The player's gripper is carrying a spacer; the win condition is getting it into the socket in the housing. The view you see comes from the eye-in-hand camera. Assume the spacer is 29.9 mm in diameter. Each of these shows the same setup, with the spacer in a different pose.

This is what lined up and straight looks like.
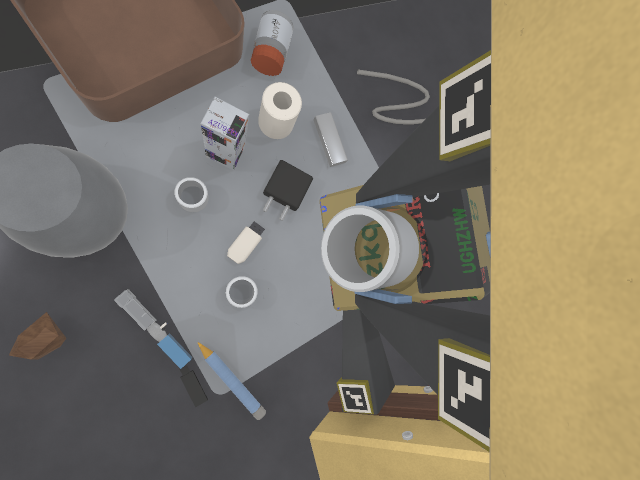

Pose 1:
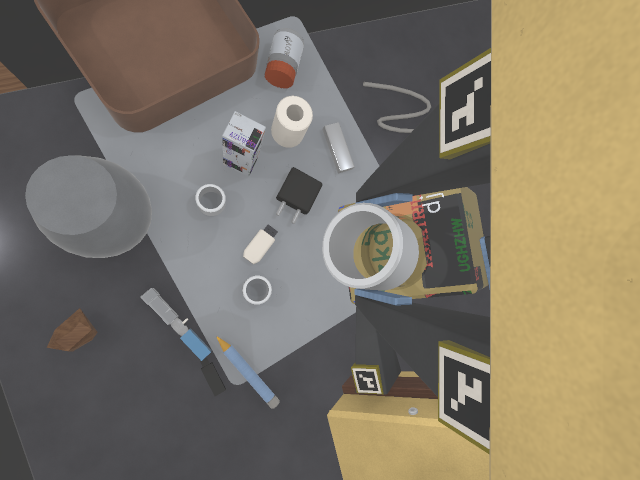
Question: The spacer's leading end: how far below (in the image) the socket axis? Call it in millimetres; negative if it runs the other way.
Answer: 0.4
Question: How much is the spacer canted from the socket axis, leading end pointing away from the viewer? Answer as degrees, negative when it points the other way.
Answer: 3.5
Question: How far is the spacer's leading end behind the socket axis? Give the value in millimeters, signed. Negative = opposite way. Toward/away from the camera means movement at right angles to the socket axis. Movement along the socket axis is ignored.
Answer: -6.4
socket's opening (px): (392, 251)

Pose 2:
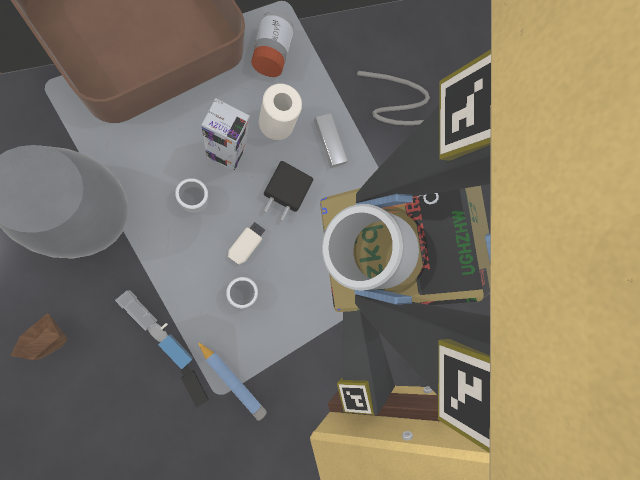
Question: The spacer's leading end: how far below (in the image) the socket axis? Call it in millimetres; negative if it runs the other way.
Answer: 0.0
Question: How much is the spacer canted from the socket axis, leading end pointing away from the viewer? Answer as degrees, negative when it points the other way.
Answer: 3.1
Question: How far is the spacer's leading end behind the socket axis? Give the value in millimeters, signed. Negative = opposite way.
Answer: -0.1
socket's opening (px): (382, 250)
